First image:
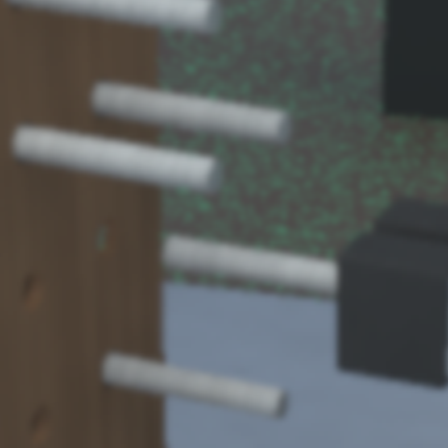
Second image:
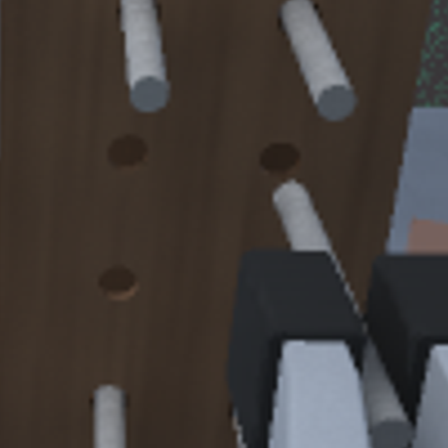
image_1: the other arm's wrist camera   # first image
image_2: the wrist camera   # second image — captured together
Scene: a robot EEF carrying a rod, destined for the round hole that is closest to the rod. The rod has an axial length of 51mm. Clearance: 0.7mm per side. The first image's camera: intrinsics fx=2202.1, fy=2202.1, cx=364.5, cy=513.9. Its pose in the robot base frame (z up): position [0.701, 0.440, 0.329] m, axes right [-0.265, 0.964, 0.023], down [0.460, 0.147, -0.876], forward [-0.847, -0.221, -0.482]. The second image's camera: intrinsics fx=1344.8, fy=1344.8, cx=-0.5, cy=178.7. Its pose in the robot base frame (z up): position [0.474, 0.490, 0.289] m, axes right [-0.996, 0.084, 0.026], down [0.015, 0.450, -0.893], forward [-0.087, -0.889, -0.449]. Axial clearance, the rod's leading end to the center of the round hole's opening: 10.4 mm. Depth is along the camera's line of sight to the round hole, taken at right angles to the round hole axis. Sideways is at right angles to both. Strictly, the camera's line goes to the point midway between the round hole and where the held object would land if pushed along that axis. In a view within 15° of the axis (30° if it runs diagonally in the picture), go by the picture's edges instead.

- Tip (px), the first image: (170, 251)
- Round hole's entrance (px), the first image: (107, 238)
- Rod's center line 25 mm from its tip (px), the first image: (331, 278)
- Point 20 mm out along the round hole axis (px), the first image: (230, 261)
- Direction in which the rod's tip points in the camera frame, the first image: [-0.94, -0.19, 0.29]
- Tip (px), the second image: (290, 196)
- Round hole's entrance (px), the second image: (280, 161)
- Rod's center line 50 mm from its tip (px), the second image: (387, 429)
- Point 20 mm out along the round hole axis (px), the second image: (301, 230)
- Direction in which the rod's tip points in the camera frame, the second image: [0.00, -0.45, 0.89]
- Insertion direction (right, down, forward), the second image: [0.05, -0.45, 0.89]
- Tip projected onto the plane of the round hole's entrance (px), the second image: (279, 162)
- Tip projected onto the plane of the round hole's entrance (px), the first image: (107, 239)
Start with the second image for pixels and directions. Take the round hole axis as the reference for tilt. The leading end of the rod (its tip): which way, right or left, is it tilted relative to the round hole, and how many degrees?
Left, 3°
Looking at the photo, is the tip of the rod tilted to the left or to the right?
To the left.
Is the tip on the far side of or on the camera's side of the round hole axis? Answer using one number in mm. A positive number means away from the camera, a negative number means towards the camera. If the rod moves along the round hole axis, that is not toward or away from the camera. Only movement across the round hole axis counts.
0.2
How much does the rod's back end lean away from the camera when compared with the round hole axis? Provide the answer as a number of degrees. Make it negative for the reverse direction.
1
